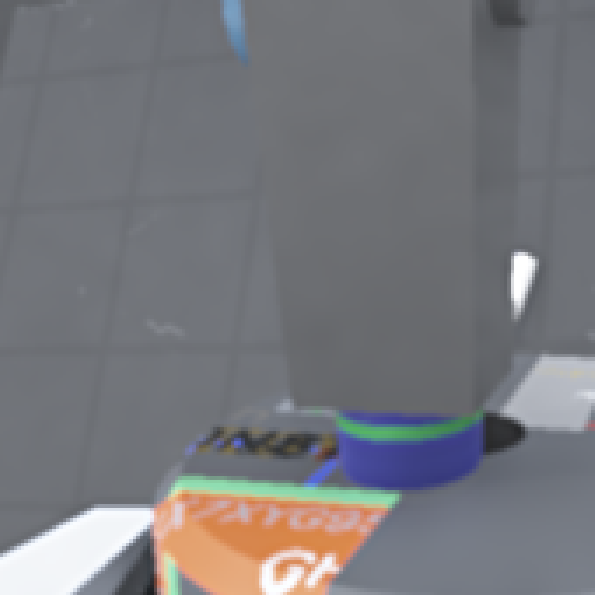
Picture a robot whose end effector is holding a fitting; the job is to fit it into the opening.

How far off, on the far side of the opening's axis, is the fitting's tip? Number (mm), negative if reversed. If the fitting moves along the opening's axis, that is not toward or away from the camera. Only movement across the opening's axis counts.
-6.6
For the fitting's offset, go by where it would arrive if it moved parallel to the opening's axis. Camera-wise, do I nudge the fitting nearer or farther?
farther
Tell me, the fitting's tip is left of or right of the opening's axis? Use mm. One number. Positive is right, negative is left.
-3.5
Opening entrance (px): [461, 432]
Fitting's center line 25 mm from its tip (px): [396, 105]
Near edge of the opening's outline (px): [463, 457]
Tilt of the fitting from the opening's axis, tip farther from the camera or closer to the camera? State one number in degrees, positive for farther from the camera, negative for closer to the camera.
-0.4
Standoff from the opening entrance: 0.3 mm
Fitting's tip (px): [413, 463]
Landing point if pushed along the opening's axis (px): [413, 466]
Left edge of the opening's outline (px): [393, 435]
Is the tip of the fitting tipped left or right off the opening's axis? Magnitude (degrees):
Right, 1.2°
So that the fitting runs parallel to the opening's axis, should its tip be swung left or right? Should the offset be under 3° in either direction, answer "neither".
neither
